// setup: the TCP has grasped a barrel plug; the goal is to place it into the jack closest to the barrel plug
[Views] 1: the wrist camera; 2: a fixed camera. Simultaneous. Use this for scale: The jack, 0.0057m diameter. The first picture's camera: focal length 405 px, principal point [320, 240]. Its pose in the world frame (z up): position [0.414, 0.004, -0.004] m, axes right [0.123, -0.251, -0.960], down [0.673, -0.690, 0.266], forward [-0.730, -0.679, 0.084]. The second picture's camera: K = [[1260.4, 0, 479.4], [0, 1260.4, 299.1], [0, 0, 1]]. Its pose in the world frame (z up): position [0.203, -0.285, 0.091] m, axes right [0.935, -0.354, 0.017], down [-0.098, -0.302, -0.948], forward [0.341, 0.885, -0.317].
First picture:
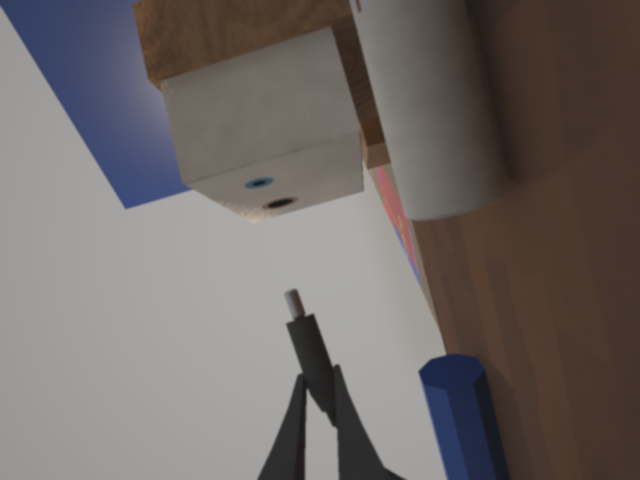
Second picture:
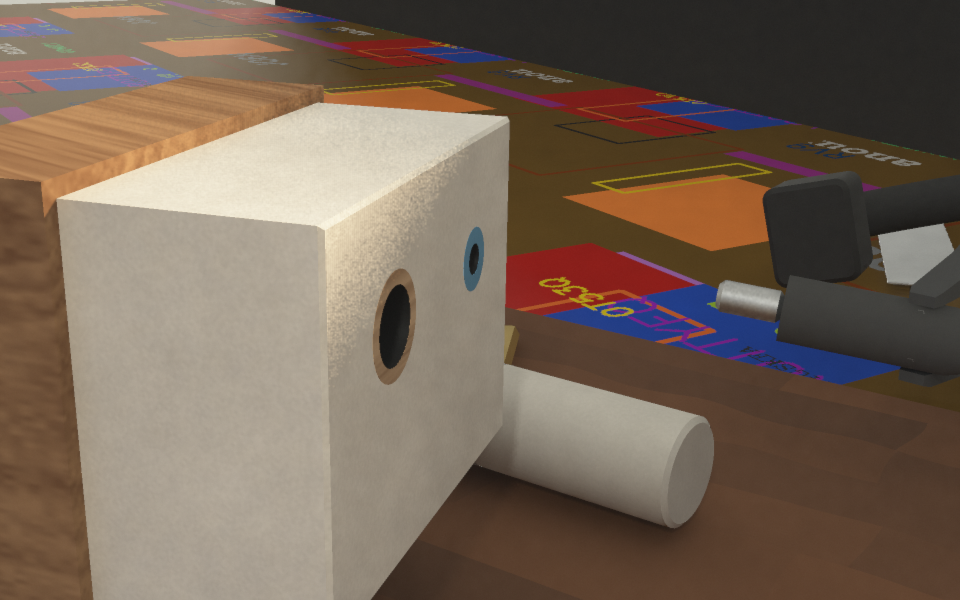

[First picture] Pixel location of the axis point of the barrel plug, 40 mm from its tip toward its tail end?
[326, 394]

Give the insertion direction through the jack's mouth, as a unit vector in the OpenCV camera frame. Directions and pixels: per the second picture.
[-0.95, -0.11, 0.29]

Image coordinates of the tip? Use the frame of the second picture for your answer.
[717, 294]

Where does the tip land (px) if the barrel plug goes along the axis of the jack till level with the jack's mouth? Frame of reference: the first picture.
[263, 182]

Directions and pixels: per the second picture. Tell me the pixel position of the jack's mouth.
[473, 259]

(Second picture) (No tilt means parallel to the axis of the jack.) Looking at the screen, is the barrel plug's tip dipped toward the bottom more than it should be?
No

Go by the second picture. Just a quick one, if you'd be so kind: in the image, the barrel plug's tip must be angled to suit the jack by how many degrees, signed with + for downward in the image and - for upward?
+5.1°

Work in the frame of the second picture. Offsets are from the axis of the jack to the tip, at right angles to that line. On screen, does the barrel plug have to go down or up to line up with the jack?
Up

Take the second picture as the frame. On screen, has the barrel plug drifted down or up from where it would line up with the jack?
Down

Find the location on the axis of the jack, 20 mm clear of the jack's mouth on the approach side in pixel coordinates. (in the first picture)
[271, 231]

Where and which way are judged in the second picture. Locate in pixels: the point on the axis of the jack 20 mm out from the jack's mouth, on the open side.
[582, 270]

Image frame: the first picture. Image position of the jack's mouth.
[259, 183]

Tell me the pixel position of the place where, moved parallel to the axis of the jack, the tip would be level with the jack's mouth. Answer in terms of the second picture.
[473, 267]

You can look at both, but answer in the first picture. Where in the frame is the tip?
[290, 290]

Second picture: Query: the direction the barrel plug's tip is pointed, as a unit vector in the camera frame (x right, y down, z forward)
[-0.95, -0.20, 0.25]
